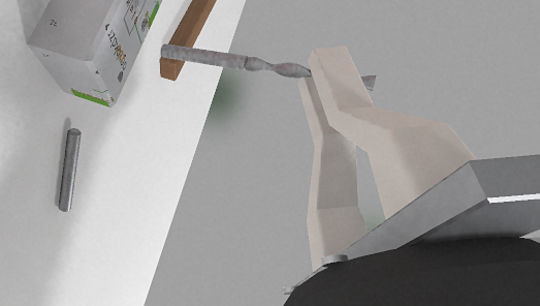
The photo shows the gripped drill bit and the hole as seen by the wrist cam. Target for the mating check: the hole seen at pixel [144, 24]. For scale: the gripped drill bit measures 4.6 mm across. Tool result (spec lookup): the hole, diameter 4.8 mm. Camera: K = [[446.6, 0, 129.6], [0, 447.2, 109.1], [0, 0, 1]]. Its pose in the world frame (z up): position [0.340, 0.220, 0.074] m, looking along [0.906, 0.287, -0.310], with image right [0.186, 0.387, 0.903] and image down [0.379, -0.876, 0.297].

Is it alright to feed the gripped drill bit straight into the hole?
No. Swing the gripped drill bit's back end 6° down in the image and 7° away from the camera, pivoting on its leading end. Move the gripped drill bit 7 mm up in the image and 4 mm away from the camera. Then guide it straight in.

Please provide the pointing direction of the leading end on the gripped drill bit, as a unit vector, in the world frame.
[0.16, -0.04, -0.99]

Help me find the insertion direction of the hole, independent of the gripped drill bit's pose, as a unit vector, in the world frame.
[0.00, 0.00, -1.00]
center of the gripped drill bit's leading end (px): (162, 50)
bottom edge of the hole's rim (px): (142, 31)
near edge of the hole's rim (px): (142, 23)
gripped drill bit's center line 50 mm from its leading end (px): (319, 74)
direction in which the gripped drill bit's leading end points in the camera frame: [-0.87, -0.20, 0.44]
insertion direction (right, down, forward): [-0.90, -0.30, 0.31]
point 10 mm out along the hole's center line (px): (170, 31)
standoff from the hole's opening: 10 mm
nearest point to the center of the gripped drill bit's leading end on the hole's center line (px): (171, 31)
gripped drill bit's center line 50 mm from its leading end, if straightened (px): (314, 92)
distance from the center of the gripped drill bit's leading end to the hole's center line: 8 mm
